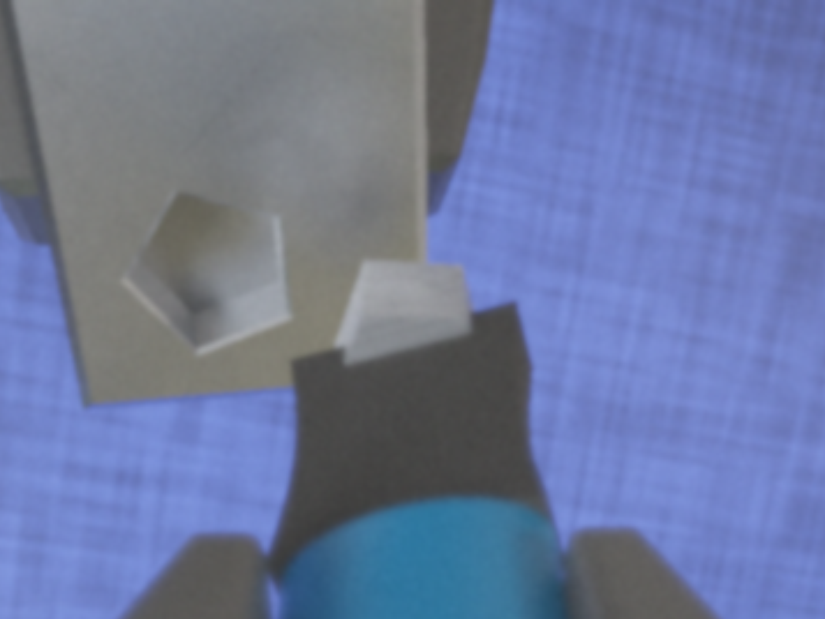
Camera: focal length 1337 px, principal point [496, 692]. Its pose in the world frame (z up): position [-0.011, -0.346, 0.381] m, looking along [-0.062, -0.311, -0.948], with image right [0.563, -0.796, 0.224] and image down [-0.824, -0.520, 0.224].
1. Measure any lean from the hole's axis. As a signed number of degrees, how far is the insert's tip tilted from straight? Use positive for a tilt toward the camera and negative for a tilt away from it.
-2°
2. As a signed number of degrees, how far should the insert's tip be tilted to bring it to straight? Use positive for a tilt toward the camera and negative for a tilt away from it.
+2°
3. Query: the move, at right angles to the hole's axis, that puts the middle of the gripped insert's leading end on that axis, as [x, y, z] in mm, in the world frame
[-9.3, 11.3, -0.2]
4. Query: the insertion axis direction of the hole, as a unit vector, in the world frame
[0.36, 0.28, -0.89]
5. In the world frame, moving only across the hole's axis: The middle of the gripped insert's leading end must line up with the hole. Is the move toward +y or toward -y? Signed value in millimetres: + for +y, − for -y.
+11.3
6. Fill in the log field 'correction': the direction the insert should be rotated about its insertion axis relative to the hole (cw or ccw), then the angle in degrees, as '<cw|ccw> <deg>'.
cw 15
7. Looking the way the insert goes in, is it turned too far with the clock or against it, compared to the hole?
Against it
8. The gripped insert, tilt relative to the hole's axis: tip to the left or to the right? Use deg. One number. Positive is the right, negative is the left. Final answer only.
+9
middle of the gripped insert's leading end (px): [411, 322]
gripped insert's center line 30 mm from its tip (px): [416, 534]
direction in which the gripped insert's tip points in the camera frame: [-0.06, -0.65, 0.76]
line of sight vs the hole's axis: 23°
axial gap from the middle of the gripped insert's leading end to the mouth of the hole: 11.2 mm
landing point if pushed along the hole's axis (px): [388, 263]
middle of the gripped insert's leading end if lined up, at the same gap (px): [224, 334]
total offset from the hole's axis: 14.6 mm
